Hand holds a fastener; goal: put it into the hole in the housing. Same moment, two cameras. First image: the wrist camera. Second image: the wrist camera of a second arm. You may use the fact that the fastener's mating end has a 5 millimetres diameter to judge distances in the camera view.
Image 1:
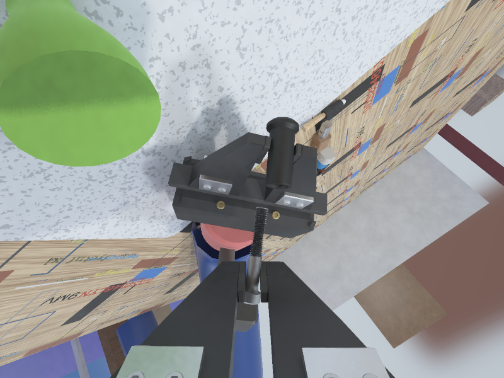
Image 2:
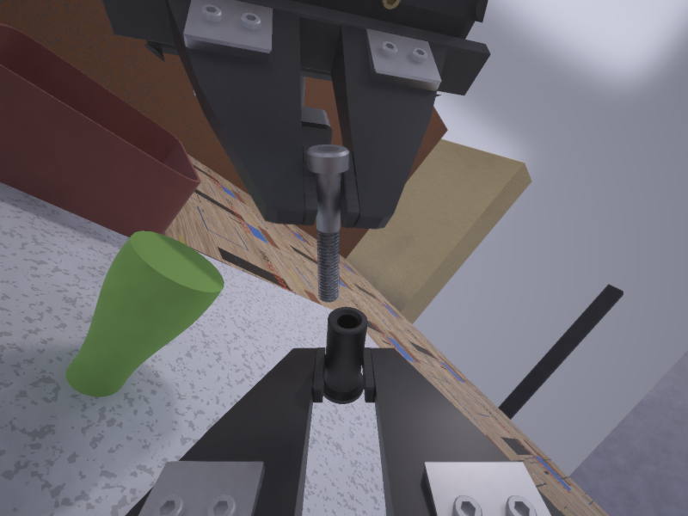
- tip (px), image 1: [262, 208]
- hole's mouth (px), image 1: [278, 186]
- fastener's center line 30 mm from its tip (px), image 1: [251, 289]
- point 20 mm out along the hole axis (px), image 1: [274, 239]
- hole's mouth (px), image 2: [347, 318]
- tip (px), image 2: [328, 296]
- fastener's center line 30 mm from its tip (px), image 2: [327, 170]
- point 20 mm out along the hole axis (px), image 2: [354, 251]
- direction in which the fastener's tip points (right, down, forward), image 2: [-0.02, 0.85, 0.52]
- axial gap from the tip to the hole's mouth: 9 mm
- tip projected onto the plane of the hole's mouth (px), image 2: [327, 324]
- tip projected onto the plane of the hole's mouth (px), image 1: [264, 185]
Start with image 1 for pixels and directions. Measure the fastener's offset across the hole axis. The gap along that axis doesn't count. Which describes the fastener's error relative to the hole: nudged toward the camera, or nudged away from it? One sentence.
It's nudged away from the camera.
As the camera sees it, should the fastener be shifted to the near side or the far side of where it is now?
the near side
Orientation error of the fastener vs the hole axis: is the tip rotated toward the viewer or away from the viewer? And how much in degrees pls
0°
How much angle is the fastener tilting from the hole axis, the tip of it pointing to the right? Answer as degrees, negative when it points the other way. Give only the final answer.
3
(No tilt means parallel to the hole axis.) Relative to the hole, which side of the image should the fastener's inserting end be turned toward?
Left
